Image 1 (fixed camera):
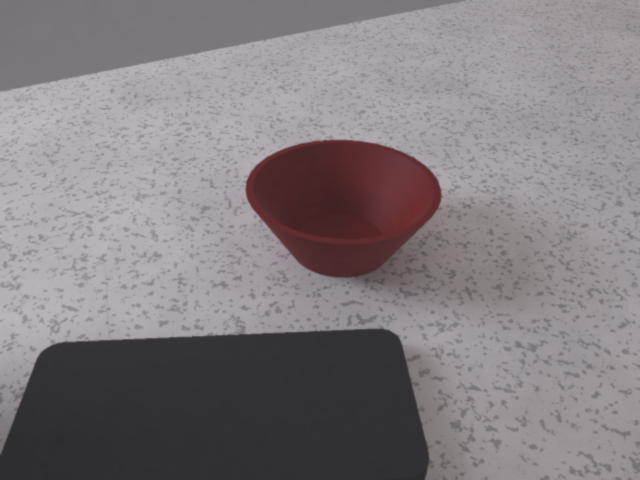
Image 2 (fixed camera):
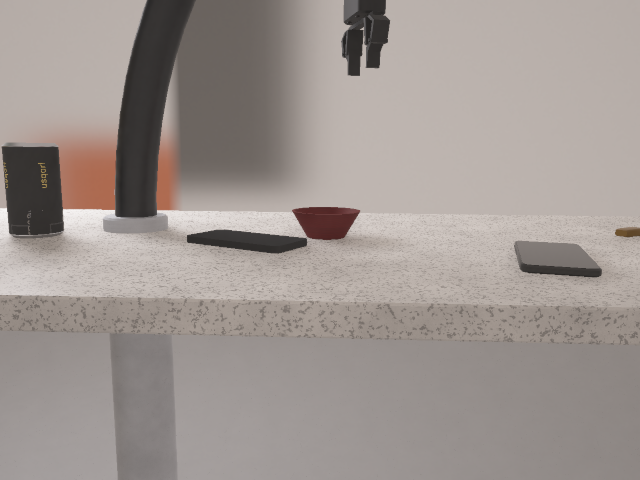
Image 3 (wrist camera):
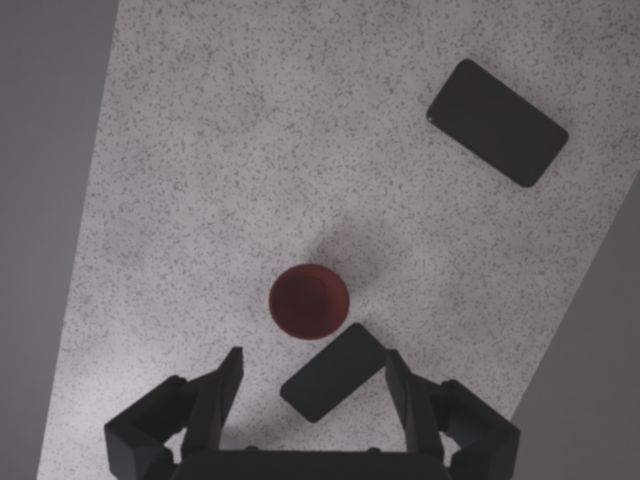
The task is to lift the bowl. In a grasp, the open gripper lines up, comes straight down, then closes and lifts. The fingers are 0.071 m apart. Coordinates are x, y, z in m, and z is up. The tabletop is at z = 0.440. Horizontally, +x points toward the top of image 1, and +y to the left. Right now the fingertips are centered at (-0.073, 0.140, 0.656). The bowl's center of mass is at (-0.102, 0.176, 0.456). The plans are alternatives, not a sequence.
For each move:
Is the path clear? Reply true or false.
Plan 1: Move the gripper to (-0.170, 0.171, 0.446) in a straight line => false
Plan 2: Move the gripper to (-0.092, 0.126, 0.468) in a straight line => false
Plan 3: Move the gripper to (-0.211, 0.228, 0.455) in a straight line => true
